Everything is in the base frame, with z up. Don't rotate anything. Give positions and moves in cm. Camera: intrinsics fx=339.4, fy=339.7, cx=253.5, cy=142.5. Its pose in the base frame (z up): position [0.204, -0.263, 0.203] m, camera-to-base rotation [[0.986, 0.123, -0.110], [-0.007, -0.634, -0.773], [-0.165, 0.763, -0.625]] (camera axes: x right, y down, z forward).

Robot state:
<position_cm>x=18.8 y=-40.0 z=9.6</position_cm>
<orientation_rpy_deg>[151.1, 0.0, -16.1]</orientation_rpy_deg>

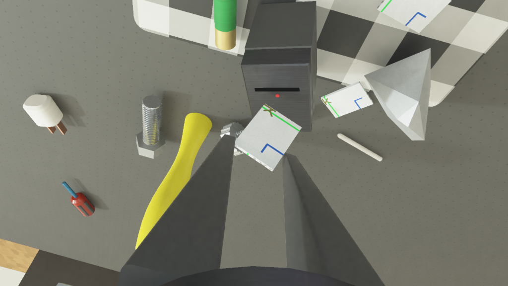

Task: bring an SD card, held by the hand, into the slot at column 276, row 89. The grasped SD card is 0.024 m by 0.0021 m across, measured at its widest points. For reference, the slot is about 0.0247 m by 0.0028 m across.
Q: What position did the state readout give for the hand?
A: x=18.8 y=-40.0 z=9.6

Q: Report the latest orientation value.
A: [151.1, 0.0, -16.1]

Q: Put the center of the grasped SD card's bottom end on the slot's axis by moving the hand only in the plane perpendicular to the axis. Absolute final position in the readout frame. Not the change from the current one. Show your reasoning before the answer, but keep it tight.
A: Now at x=18.8 y=-40.0 z=9.6
Move by x=-0.5 y=1.0 z=0.0
x: 18.8 - 0.5 = 18.3
y: -40.0 + 1.0 = -39.0
z: 9.6 + 0.0 = 9.6
So: x=18.3 y=-39.0 z=9.6
